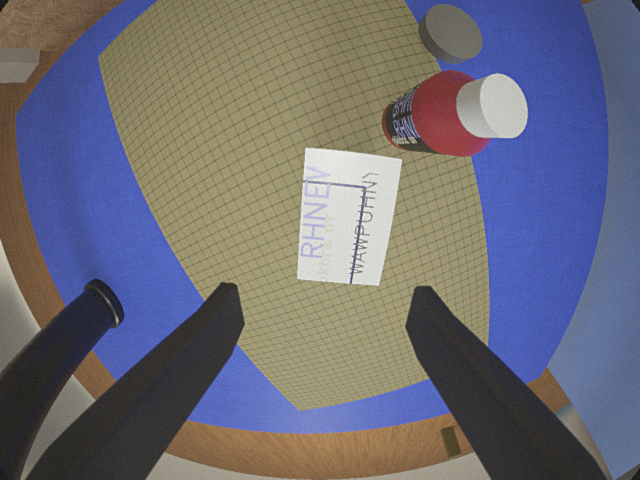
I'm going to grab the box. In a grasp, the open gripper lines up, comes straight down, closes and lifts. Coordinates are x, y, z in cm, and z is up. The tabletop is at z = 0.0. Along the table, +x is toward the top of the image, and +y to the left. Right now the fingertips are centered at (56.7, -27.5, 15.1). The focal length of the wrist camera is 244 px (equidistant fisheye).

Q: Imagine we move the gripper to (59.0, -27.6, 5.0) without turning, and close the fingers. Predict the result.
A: A finger hits the box on the way in.
